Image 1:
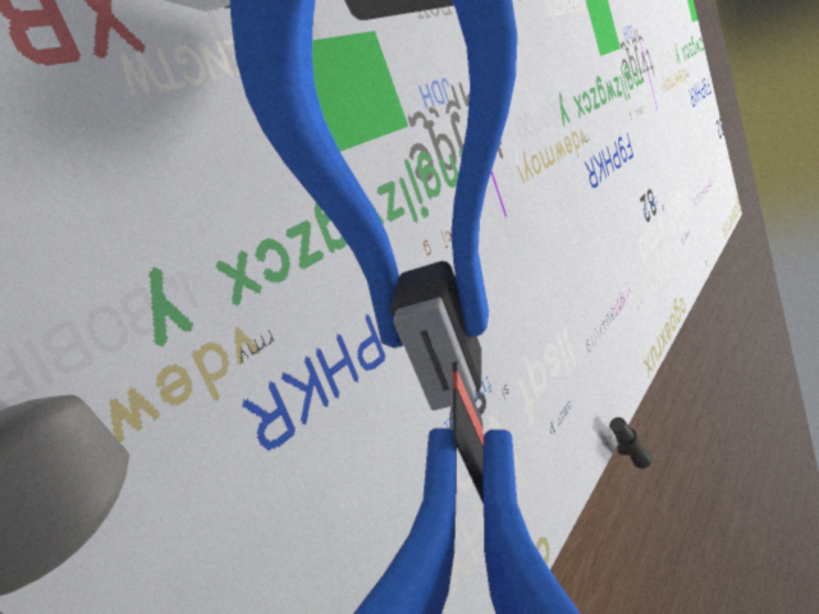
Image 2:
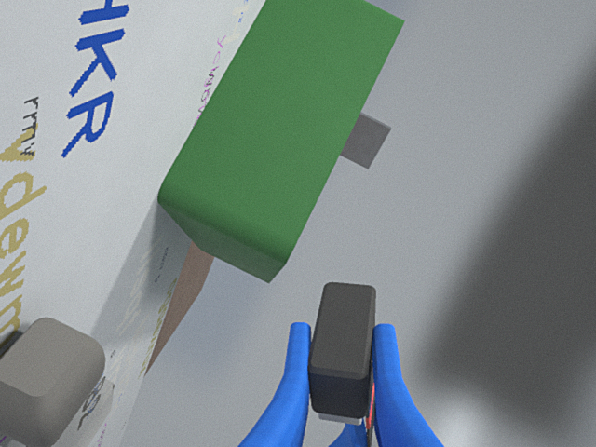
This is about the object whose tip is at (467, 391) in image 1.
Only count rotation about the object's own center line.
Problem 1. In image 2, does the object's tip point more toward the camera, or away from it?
Toward
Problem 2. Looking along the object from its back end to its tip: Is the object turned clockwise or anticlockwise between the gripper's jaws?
Anticlockwise
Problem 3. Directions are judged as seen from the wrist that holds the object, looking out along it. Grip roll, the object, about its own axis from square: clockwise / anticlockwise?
Anticlockwise
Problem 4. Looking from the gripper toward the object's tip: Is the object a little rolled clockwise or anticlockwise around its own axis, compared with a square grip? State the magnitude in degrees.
20° anticlockwise
